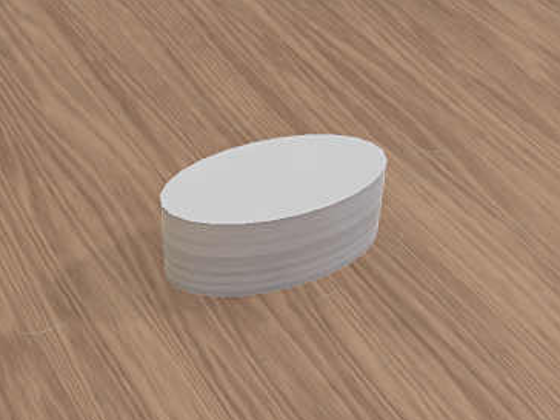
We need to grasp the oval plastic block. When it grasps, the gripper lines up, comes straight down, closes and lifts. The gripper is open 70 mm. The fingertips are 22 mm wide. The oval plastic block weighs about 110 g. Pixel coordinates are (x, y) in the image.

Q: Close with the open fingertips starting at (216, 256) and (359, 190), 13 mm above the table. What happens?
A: A finger hits the oval plastic block on the way in.
